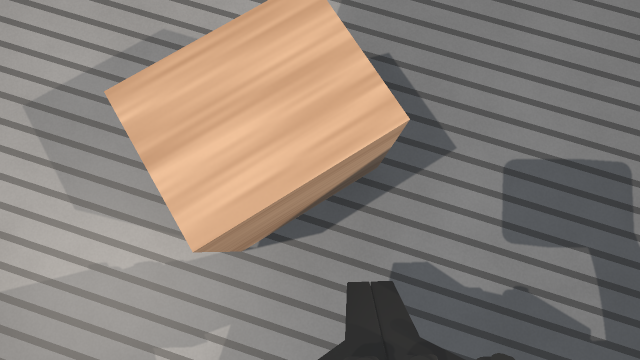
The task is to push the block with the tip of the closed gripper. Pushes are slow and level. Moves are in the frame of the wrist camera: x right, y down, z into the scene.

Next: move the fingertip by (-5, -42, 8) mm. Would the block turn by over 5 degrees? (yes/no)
yes
